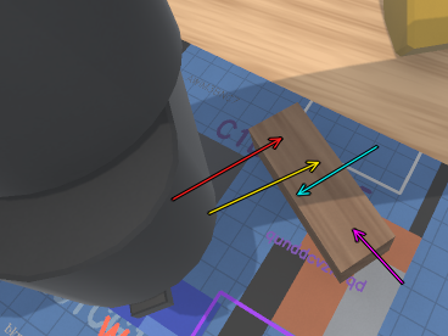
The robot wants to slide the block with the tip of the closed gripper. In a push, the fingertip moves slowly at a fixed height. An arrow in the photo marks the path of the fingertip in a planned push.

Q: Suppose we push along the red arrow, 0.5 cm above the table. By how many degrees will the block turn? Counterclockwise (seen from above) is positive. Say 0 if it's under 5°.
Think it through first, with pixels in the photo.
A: The push goes from (173, 199) to (280, 138).
In the photo, it goes mostly right.
The center of mass is at (318, 189). Projected to the push's height, it's at (318, 195).
The push's line passes above the center of mass.
Pushing right, above the center of mass, turns it clockwise.
Answer: -24
